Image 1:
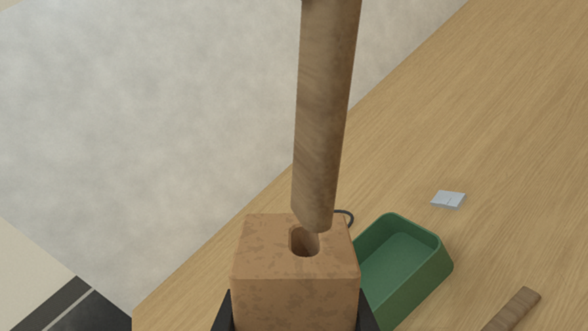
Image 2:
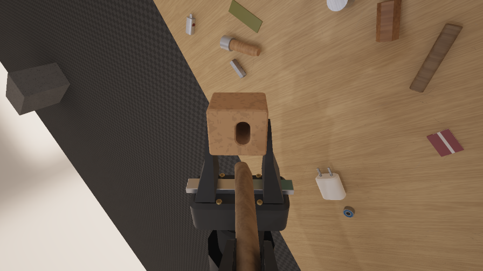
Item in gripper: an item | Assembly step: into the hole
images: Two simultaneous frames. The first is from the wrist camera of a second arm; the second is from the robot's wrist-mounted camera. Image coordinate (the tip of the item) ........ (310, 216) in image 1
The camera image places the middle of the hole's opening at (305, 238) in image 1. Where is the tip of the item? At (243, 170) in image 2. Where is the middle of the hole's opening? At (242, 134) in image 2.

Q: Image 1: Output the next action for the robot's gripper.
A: Tilt the item's tail end 3° left and 4° to the far side, pivoting on its tip. Twist it 21° clockwise, as seen from its tail end. Move the item 1 mm left and 15 mm to the far side. Then push it straight in.
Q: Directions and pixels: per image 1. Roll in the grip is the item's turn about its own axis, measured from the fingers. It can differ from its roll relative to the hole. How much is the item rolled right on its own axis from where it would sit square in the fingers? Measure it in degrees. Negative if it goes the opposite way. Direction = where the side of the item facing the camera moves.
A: 21
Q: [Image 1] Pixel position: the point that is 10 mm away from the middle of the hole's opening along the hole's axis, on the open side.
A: (305, 212)
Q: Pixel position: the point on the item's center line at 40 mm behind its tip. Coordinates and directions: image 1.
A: (325, 54)
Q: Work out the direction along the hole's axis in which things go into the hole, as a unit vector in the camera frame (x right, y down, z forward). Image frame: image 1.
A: [0.01, 0.92, 0.39]
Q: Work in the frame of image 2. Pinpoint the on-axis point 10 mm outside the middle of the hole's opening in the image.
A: (242, 142)
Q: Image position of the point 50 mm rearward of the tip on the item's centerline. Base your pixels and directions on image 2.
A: (247, 247)
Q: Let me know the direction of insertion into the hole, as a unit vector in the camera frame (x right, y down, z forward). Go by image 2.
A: [0.03, -0.50, 0.87]
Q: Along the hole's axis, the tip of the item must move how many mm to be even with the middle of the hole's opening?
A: 18 mm
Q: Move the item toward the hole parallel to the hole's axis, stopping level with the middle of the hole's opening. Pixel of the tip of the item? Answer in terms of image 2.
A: (243, 153)
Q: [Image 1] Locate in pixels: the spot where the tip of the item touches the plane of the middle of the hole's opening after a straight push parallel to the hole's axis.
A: (309, 270)
